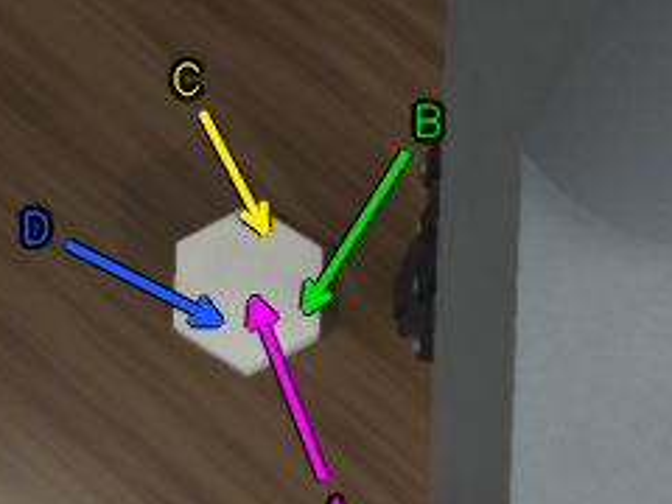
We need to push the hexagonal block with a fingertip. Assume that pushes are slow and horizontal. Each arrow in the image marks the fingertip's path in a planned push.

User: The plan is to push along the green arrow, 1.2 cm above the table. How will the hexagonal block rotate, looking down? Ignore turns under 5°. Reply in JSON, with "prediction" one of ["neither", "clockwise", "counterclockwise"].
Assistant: {"prediction": "clockwise"}
